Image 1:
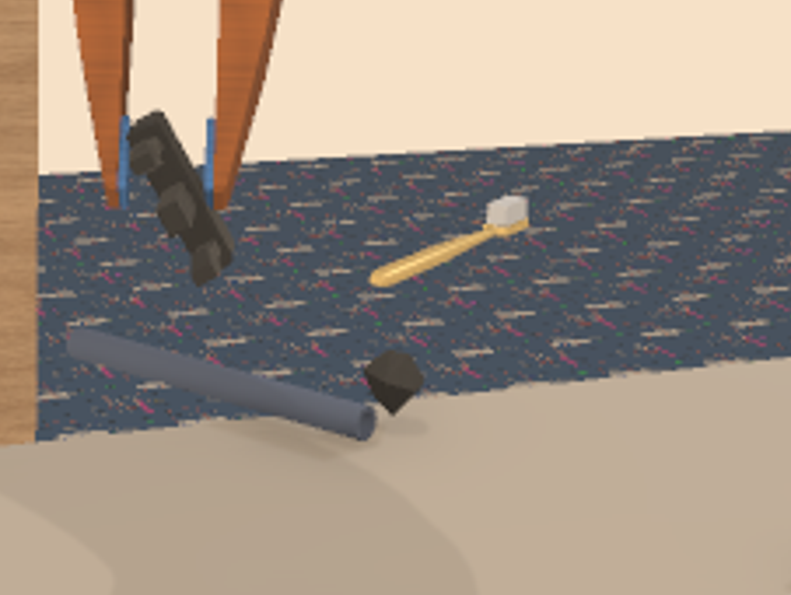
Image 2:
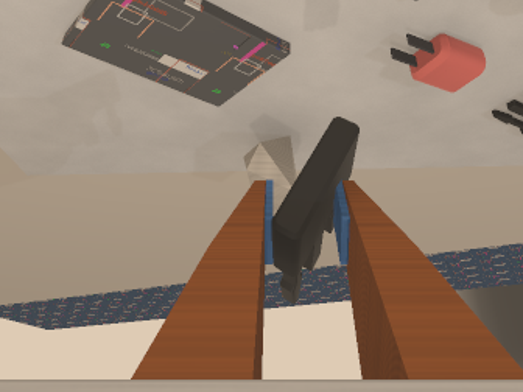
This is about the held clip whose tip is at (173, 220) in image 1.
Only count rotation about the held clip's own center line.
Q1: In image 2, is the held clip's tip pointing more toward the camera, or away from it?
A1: away
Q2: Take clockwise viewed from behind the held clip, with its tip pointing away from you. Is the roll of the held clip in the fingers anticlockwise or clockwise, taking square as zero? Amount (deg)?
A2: clockwise, 30 degrees
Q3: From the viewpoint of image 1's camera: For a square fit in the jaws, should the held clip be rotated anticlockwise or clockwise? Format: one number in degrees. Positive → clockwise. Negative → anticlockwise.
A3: 30
